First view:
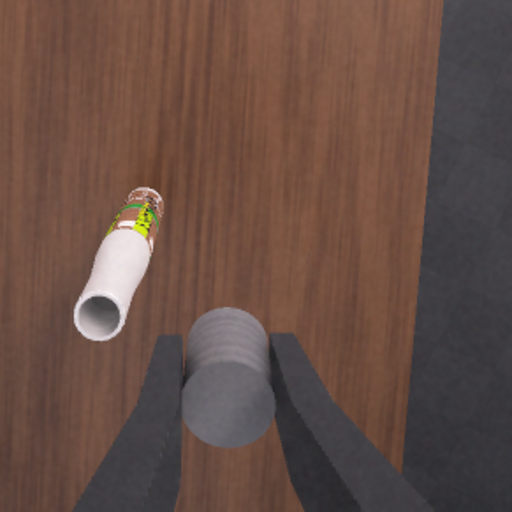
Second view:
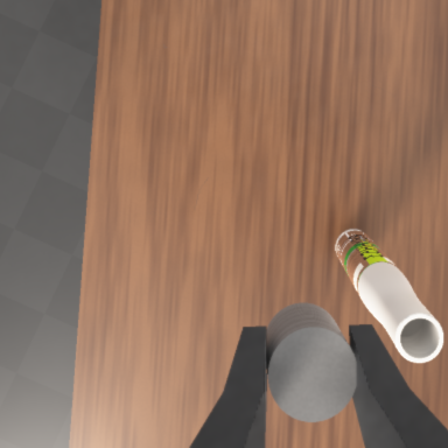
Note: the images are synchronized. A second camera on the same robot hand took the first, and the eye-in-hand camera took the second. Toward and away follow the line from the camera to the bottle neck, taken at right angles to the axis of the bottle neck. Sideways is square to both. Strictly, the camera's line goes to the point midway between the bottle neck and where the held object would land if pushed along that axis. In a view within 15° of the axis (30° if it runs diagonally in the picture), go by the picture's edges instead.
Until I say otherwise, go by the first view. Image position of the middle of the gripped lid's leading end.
(227, 344)
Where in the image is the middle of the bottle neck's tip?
(99, 316)
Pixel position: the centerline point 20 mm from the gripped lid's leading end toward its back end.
(227, 401)
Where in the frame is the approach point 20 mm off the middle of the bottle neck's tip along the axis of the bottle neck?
(81, 358)
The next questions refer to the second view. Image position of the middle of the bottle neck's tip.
(419, 338)
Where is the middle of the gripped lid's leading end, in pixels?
(302, 342)
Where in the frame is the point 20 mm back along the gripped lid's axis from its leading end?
(312, 372)
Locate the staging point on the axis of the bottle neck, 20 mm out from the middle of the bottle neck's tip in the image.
(445, 372)
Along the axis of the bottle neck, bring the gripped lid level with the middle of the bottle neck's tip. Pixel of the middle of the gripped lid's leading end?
(300, 329)
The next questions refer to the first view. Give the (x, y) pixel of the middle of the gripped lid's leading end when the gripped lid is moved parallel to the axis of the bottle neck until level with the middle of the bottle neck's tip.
(226, 328)
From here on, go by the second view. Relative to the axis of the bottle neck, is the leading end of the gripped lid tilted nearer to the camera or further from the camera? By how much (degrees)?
further, 3 degrees
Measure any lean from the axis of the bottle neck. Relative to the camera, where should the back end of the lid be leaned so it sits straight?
Away from the camera
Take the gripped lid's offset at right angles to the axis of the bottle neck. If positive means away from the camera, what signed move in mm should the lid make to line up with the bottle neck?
+15.7 mm
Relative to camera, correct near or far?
Far
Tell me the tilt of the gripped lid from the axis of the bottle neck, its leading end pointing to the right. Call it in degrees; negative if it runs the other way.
-4
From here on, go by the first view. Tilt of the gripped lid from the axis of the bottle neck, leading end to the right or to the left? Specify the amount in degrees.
right, 1 degree
